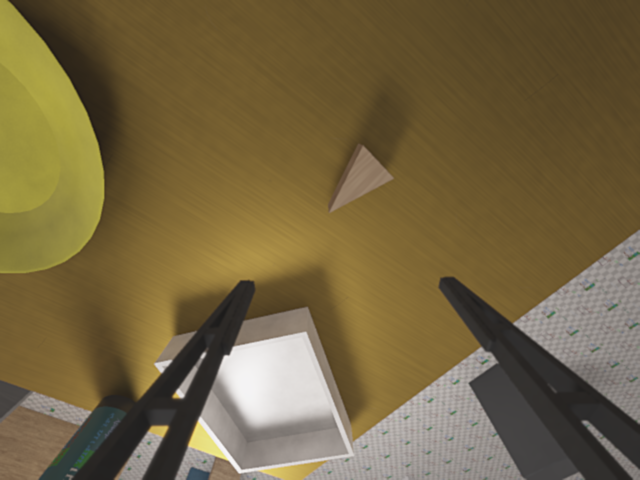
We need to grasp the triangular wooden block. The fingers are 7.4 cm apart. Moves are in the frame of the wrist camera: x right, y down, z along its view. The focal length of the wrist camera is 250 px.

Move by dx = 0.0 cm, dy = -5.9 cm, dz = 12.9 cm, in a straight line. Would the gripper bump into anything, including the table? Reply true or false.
true

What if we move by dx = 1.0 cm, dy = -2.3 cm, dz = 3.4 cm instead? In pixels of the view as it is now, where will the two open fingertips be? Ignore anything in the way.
(289, 230) and (427, 228)

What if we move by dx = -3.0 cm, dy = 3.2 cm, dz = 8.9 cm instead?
(246, 305) and (343, 304)

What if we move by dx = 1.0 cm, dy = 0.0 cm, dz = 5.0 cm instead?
(293, 270) and (416, 268)

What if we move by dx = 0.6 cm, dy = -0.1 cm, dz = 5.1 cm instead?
(287, 268) and (409, 266)
